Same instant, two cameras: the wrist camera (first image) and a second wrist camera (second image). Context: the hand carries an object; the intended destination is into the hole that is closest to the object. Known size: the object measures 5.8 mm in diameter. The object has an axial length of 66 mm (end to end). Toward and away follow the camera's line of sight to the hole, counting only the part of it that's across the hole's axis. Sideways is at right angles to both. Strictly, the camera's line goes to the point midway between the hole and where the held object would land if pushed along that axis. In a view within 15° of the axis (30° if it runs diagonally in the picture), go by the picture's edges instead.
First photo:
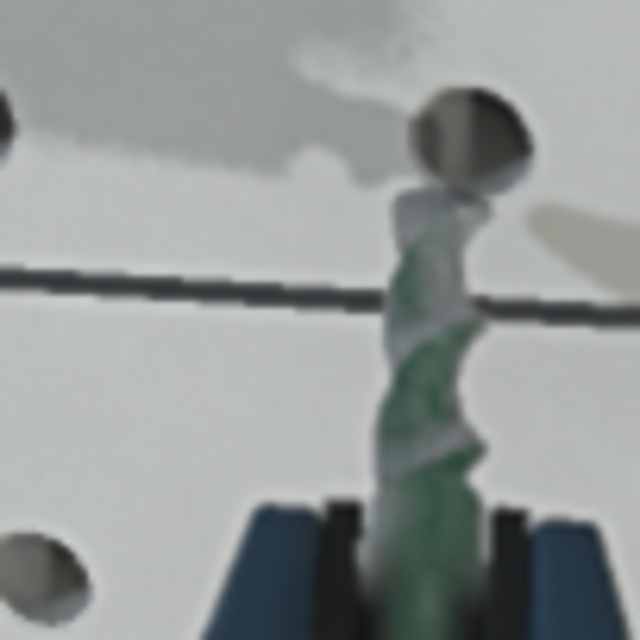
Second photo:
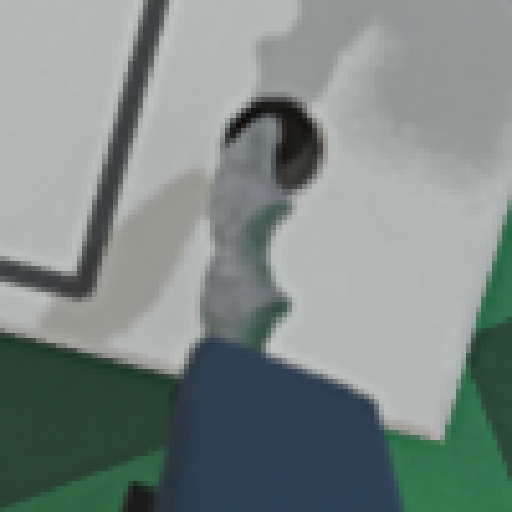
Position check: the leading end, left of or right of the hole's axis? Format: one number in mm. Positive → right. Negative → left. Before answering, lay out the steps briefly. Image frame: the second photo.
Leading end at (254, 149), hole at (272, 149)
Gap along the axis ≈ 5.0 mm
Pushed straight in, it lands at (253, 141)
Its miss has a component of 19.6 px left
Scale that way ≈ 14.31 px/mm
Offset = 19.6 / 14.31 = 1.4 mm
Answer: -1.4

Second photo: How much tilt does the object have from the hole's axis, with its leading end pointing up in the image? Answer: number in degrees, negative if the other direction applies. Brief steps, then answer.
Leading end at (254, 149)
20 mm back along its center line: (247, 278)
If it were straight, that would be at (262, 189)
The difference has a component of 91.6 px down in the image
At about 15.85 px/mm, that's 91.6 / 15.85 = 5.8 mm
Its rear end leans asin(5.8 / 20) = 17° that way, so its leading end points up in the image
Answer: +17

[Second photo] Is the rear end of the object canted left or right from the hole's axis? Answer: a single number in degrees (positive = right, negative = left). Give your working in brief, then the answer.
Leading end at (254, 149)
20 mm back along its center line: (247, 278)
If it were straight, that would be at (262, 189)
The difference has a component of 13.9 px left
At about 16.0 px/mm, that's 13.9 / 16.0 = 0.9 mm
Its rear end leans asin(0.9 / 20) = 3° that way, so its leading end points right
Answer: -3
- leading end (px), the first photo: (443, 207)
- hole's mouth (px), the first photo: (471, 145)
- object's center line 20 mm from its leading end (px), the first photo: (435, 365)
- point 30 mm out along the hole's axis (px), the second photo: (286, 209)
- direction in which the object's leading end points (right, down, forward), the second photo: [0.02, -0.47, 0.88]
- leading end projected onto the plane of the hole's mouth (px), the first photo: (470, 169)

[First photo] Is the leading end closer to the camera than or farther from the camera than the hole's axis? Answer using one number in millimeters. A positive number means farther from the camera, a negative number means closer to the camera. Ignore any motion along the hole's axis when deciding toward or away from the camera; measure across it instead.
+1.3

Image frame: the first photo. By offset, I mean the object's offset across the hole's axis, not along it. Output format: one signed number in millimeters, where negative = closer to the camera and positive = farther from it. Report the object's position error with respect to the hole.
1.3
